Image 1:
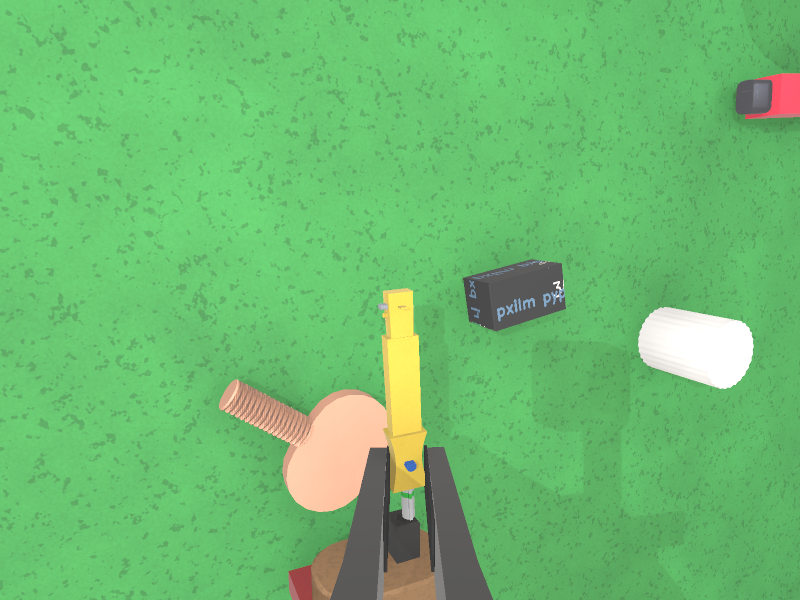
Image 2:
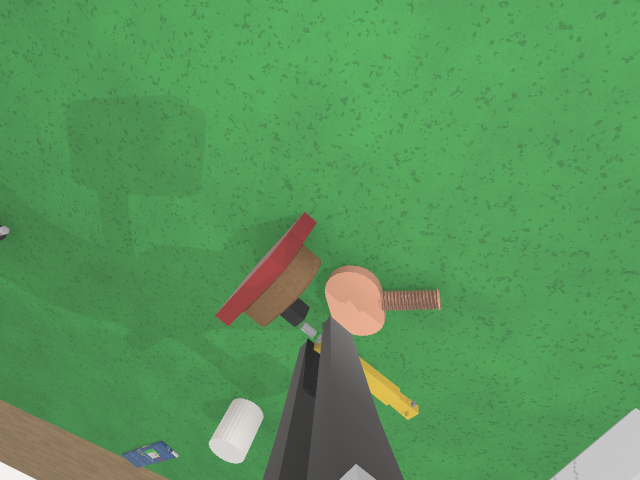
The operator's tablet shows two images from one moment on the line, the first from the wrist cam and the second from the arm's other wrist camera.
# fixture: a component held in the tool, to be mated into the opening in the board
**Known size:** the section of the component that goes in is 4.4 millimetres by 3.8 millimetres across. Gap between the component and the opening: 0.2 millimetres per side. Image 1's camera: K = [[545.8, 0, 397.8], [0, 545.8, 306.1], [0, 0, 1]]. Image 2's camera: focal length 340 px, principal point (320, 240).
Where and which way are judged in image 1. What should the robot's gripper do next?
Tilt the component's rear end 2 degrees to the right and 2 degrees further from the camera, pivoting on its tip. Roll it 5 degrees anticlockwise, as seen from its rear end. Move the component 2.0 mm to the left and 2.5 mm further from the camera. Then push it straight in.
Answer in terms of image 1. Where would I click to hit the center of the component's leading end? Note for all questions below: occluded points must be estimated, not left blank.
(408, 515)
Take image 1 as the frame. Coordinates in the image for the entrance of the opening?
(402, 516)
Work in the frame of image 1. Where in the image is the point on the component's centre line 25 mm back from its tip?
(404, 439)
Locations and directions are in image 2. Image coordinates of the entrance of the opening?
(302, 317)
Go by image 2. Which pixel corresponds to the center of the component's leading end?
(302, 325)
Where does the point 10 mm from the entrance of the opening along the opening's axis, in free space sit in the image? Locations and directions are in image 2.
(318, 330)
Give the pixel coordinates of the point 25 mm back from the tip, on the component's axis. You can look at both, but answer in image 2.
(343, 357)
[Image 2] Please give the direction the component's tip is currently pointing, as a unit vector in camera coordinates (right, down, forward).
[-0.77, -0.63, -0.07]
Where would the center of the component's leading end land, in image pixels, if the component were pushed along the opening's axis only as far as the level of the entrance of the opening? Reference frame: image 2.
(299, 322)
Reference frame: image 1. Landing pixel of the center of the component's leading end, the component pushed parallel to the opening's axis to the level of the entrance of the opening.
(408, 521)
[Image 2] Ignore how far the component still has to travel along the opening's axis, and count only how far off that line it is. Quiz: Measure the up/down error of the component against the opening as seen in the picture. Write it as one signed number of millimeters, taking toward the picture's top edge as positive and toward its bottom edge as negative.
-2.7 mm
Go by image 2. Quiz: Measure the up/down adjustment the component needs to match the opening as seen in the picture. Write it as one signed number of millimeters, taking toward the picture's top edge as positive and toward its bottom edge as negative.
+2.7 mm
